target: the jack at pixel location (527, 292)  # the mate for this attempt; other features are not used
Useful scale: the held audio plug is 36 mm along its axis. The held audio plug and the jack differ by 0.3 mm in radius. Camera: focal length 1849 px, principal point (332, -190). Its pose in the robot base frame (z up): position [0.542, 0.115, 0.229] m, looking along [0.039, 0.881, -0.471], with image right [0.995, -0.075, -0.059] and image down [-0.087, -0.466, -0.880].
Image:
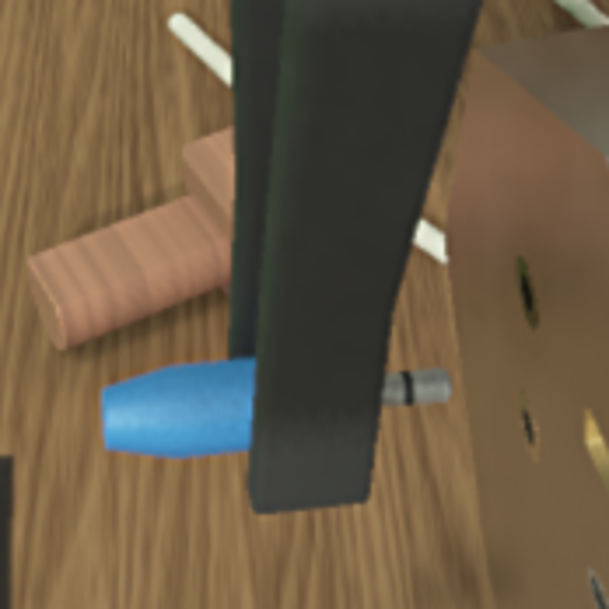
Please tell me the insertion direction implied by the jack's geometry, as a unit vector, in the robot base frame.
[0.99, 0.14, 0.00]
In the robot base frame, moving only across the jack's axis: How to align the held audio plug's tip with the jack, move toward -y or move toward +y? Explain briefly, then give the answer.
Move toward the bottom of the picture ≈ -7.6 mm, along [0.10, -0.70, -0.70]
Move away from the viewer ≈ 0.5 mm, along [-0.10, 0.70, -0.71]
y: -7.6 × -0.7 + 0.5 × 0.7 = 5.7 mm
So: +y
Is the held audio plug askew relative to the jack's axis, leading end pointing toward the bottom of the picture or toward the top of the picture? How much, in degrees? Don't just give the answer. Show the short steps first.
Leading end at (448, 384)
30 mm back along its center line: (166, 412)
If it were straight, that would be at (168, 442)
The difference has a component of 30.1 px toward the top of the picture
At about 10.18 px/mm, that's 30.1 / 10.18 = 3.0 mm
Its rear end leans asin(3.0 / 30) = 6° that way, so its leading end points toward the bottom of the picture
So: down, 6 degrees
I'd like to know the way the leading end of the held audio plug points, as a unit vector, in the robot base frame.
[0.98, 0.13, -0.13]
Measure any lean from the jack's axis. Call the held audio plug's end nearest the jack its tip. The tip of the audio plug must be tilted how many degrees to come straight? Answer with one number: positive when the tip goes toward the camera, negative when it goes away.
+5°
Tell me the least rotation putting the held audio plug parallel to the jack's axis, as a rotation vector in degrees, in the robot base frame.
[1, -7, 1]
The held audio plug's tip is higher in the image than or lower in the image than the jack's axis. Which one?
lower
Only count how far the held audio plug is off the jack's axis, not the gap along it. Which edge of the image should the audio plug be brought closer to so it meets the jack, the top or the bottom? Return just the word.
top
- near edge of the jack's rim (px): (531, 291)
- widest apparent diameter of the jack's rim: 39 px
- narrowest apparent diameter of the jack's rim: 8 px
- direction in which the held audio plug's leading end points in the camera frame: [0.98, -0.03, 0.21]
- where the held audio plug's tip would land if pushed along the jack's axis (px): (543, 364)
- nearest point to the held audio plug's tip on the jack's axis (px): (432, 311)
